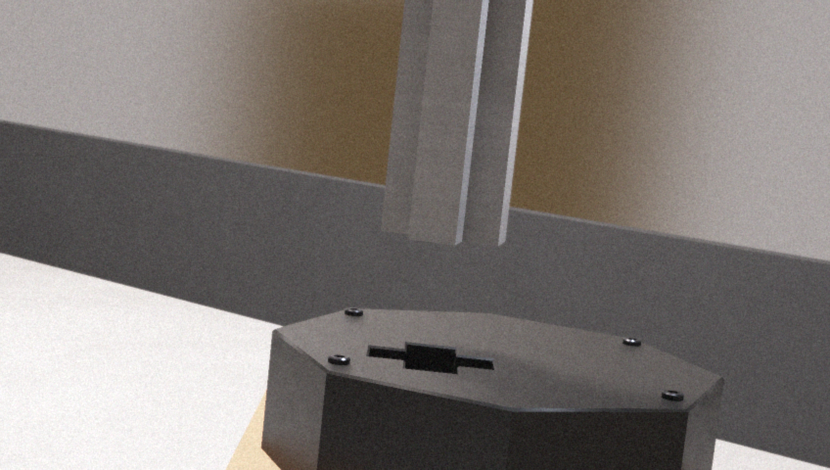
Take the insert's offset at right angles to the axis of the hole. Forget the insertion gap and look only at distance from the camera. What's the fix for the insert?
Move it toward the camera.

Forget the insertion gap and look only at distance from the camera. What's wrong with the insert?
Too far from the camera.

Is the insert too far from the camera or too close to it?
Too far from the camera, by 13.4 mm.
